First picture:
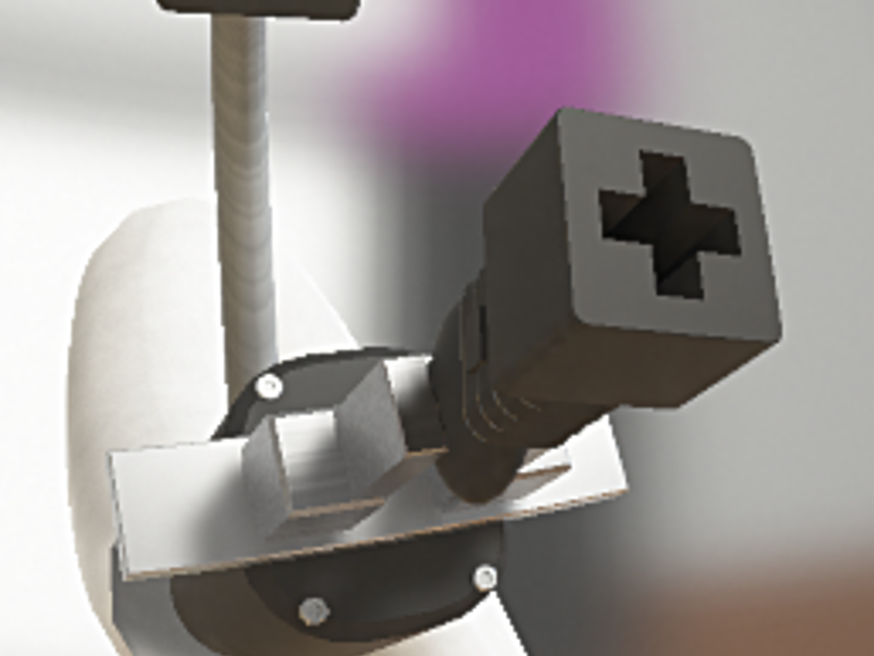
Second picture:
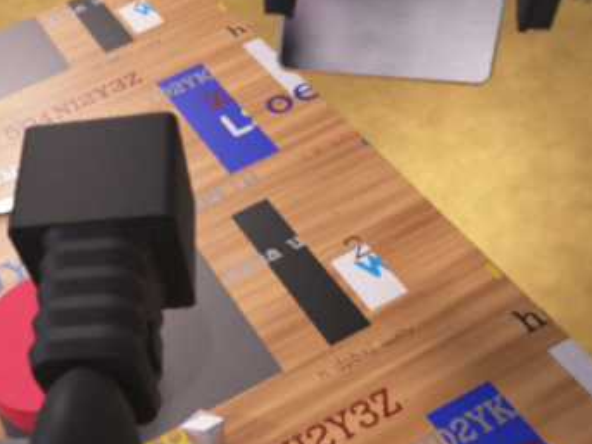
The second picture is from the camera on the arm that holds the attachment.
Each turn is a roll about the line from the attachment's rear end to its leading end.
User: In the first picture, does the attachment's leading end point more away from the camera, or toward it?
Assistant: toward

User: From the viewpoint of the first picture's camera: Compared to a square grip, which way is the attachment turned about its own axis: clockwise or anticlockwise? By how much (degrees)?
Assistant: clockwise, 14 degrees

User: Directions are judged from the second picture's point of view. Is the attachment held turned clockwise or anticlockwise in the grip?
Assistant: anticlockwise

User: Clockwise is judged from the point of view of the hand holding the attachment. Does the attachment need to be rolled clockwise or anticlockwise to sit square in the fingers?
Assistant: clockwise
